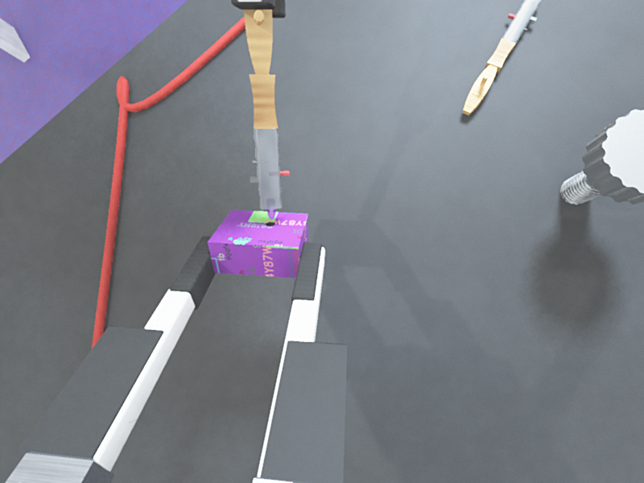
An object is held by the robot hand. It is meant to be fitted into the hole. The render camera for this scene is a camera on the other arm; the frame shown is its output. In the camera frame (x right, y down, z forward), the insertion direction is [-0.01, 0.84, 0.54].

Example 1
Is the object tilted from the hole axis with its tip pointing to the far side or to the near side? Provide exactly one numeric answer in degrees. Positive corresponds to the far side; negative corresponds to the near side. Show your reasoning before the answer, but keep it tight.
If it were straight, the object would be seen about 62° from end-on
It's seen about 66° from end-on
Its tail end leans 66 - 62 = 4° to the far side, so its tip points to the near side
So: -4

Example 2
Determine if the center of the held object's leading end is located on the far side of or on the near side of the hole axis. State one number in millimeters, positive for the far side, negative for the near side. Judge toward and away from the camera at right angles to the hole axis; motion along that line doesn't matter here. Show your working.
Tip at (271, 218), hole at (270, 224)
Gap along the axis ≈ 2.4 mm
Pushed straight in, it lands at (272, 223)
Its miss has a component of 0.9 px to the far side
Scale that way ≈ 1.08 px/mm
Offset = 0.9 / 1.08 = 0.8 mm
So: +0.8

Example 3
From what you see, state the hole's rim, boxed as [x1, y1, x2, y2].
[265, 221, 275, 226]

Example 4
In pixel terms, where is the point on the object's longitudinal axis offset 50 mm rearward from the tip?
(263, 94)

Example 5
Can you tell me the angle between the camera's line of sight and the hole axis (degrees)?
61°

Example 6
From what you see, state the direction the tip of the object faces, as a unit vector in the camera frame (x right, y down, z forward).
[-0.01, 0.88, 0.48]

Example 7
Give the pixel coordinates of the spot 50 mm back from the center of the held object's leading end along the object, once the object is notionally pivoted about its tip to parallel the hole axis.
(261, 95)
